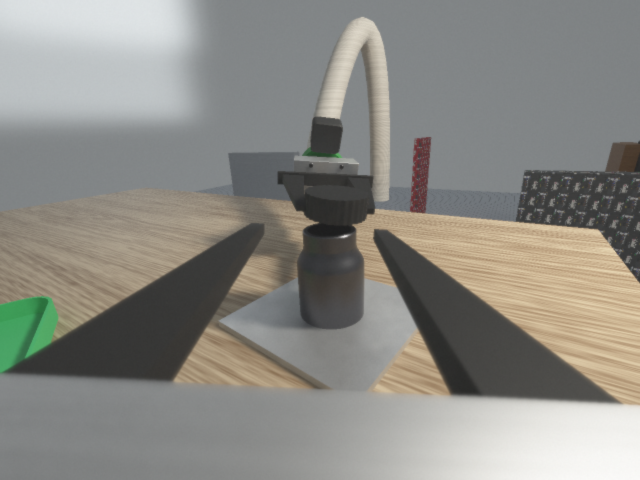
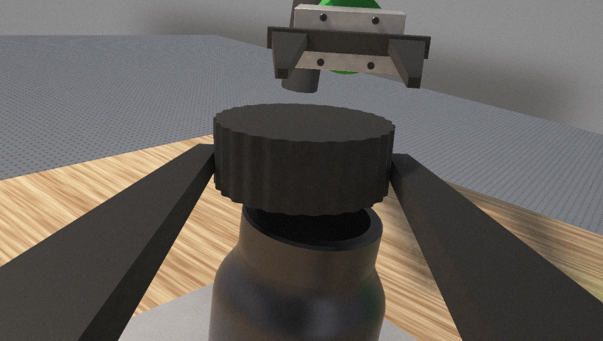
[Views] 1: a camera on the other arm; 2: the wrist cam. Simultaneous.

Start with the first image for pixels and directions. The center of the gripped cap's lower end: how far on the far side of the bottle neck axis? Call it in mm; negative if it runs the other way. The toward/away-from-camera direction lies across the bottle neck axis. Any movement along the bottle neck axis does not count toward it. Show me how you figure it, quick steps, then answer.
The first image: lower end at [335, 214], bottle neck at [329, 229]
The second image: lower end at [301, 182], bottle neck at [313, 211]
Let g be the gap along the axis, d the offset away from the first image's camera, and s the offset to the right in the first image
s ≈ 4.8 mm
In the first image it looks 11.0 mm out along the axis: 0.95 g + 0.3 d = 11.0
In the second image it looks 7.7 mm out along the axis: 0.9 g - 0.43 d = 7.7
Solving: g = 10.4 mm, d = 3.8 mm
Answer: 3.8
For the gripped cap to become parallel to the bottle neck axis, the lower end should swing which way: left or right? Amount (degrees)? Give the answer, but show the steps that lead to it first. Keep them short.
Lower end at [335, 214]
10 mm back along its center line: [336, 202]
If it were straight, that would be at [334, 202]
The difference has a component of 1.3 px right
At about 1.29 px/mm, that's 1.3 / 1.29 = 1.0 mm
Its tail end leans asin(1.0 / 10) = 6° that way, so its lower end points left
Answer: 6° right
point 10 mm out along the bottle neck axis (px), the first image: [328, 216]
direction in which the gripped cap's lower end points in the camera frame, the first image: [-0.06, 0.92, 0.38]
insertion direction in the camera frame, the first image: [0.04, 0.94, 0.33]
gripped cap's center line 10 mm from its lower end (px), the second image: [303, 148]
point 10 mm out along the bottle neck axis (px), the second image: [318, 181]
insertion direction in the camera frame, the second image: [-0.14, 0.92, 0.36]
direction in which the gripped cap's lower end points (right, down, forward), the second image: [-0.05, 0.95, 0.30]
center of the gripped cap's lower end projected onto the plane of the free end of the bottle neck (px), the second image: [296, 214]
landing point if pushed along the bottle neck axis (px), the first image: [335, 227]
